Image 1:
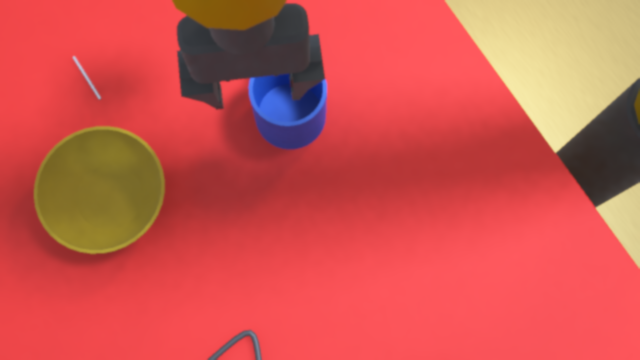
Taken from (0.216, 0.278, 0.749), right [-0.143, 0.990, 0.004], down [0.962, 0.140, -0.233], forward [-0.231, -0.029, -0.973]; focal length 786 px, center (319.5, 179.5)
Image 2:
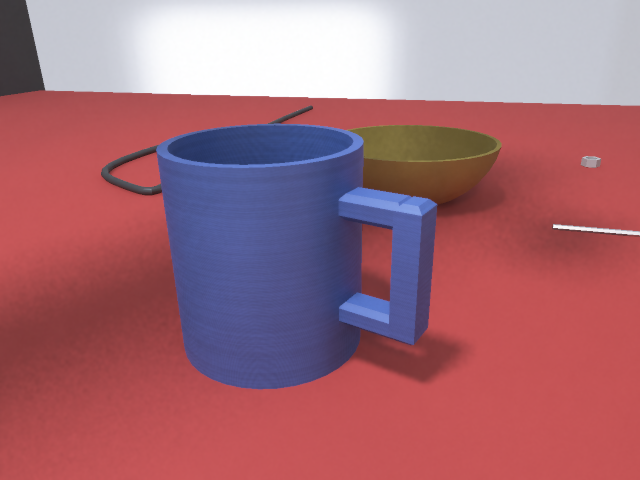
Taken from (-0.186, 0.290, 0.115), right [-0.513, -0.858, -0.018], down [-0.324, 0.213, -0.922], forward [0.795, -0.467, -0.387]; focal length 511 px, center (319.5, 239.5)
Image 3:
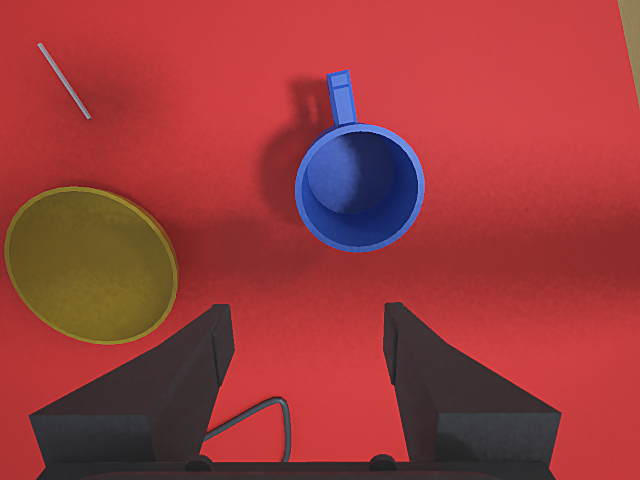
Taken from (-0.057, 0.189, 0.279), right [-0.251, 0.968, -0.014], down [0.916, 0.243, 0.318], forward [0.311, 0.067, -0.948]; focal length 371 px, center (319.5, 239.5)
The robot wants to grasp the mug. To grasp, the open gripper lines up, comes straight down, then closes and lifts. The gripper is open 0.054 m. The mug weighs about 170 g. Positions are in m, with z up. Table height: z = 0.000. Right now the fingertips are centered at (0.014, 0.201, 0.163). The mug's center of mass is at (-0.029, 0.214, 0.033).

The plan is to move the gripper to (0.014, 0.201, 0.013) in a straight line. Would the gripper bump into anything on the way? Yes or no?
Yes
